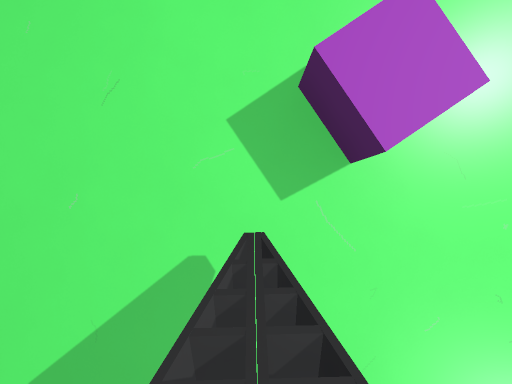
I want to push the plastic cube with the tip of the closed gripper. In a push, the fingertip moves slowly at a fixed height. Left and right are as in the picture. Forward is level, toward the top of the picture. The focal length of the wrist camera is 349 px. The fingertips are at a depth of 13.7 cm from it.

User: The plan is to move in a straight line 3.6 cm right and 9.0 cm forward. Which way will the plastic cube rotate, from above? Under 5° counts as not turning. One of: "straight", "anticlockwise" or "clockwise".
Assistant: clockwise
